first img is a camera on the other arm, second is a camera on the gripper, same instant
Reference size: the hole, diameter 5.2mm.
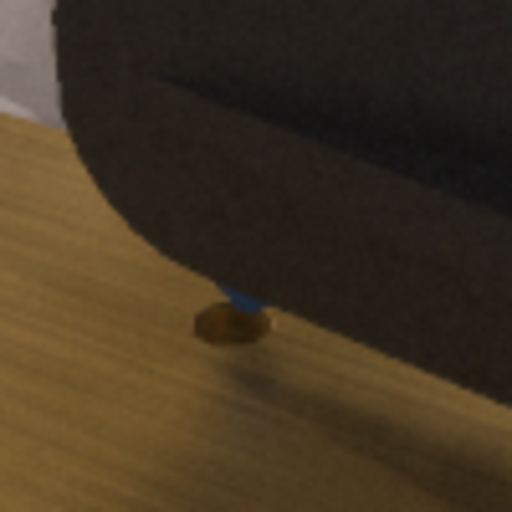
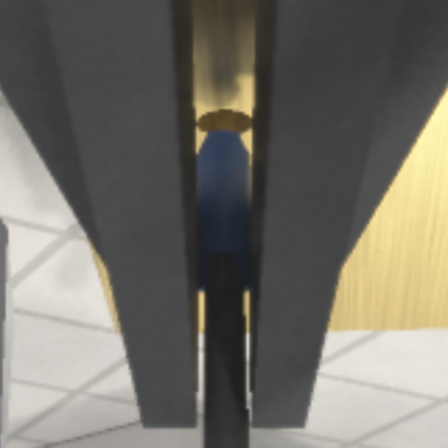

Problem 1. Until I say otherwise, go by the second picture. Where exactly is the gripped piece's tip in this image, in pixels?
(222, 134)

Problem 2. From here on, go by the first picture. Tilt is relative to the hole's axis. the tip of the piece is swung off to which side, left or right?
right

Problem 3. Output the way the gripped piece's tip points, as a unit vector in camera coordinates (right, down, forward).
[0.23, 0.92, 0.31]

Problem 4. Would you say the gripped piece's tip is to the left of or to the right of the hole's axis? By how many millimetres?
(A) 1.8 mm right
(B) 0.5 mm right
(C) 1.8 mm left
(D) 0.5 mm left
A

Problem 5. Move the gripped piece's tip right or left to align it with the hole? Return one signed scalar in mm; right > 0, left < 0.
-1.8

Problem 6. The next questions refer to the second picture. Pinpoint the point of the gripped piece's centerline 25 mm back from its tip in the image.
(225, 403)

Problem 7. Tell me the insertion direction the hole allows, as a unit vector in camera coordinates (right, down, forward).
[0.00, -0.92, 0.39]

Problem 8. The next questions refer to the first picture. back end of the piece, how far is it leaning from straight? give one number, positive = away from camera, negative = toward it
+8°

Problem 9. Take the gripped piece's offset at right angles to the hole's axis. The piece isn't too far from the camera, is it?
No, it isn't.

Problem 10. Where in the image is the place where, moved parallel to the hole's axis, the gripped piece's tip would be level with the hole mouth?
(260, 332)

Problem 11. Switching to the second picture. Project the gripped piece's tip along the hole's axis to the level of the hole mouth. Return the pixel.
(222, 112)

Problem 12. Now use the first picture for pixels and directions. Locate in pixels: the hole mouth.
(231, 323)

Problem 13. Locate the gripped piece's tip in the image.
(259, 300)

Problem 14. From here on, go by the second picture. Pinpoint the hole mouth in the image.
(225, 123)

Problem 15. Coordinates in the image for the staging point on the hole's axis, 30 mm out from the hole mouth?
(225, 425)

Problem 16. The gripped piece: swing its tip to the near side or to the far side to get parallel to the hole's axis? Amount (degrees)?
far side, 14 degrees

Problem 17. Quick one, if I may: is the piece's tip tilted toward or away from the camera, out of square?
Toward
